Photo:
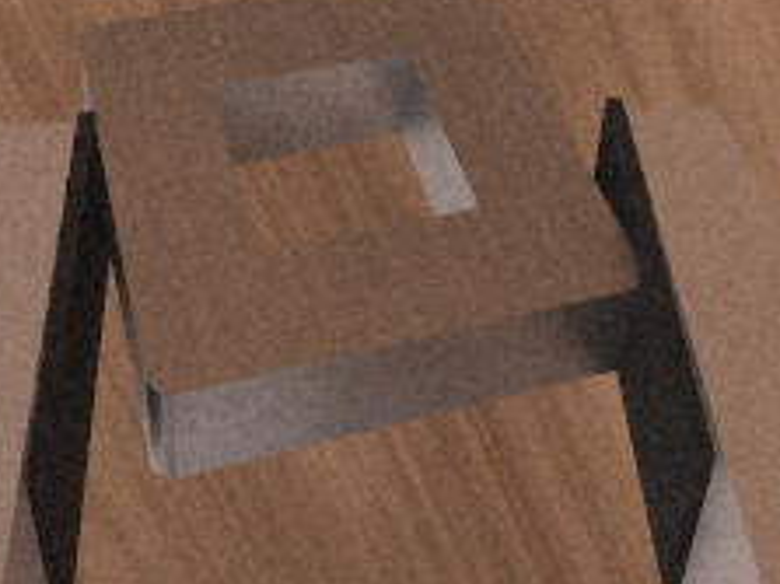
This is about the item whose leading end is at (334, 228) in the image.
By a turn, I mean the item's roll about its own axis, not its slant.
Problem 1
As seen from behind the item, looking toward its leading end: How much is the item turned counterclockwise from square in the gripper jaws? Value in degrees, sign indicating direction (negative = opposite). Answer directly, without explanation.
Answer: 14
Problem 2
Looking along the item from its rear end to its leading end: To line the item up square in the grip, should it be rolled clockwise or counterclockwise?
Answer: clockwise
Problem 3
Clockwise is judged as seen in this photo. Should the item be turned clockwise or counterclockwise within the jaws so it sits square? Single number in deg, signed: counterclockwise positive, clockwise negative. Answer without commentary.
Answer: -14
